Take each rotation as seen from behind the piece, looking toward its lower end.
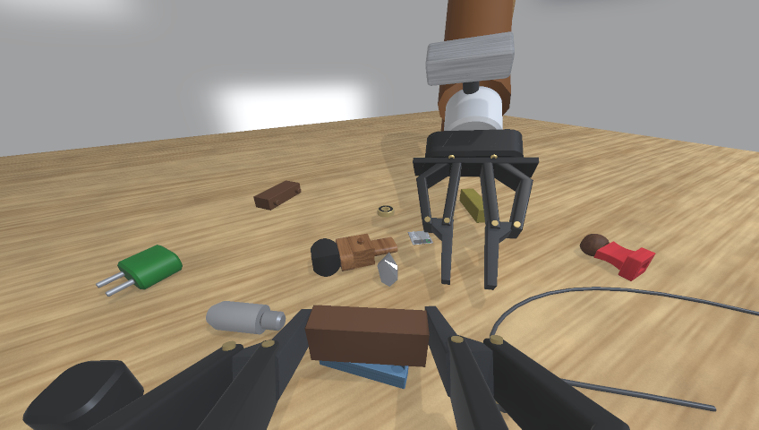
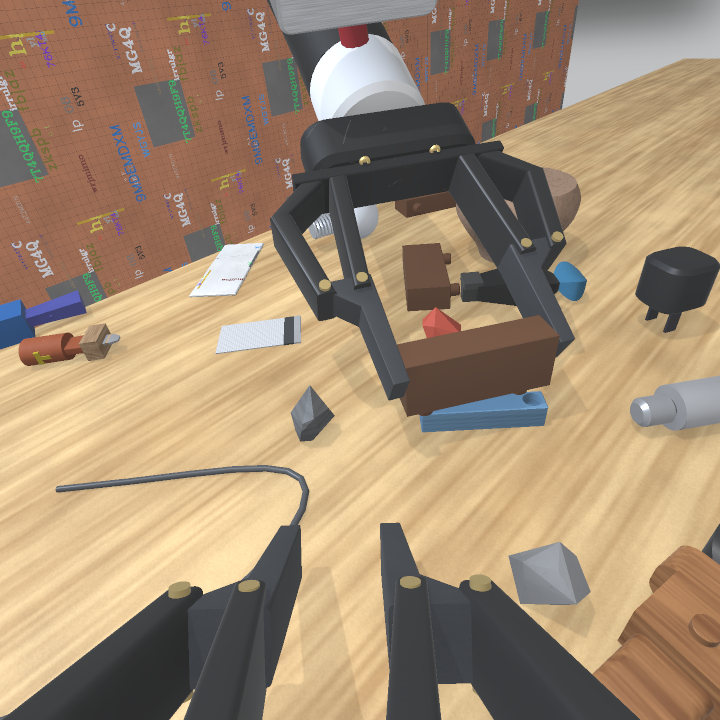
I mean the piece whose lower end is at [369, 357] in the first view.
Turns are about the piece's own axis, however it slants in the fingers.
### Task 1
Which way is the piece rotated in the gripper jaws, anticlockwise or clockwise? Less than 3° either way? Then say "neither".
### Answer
clockwise
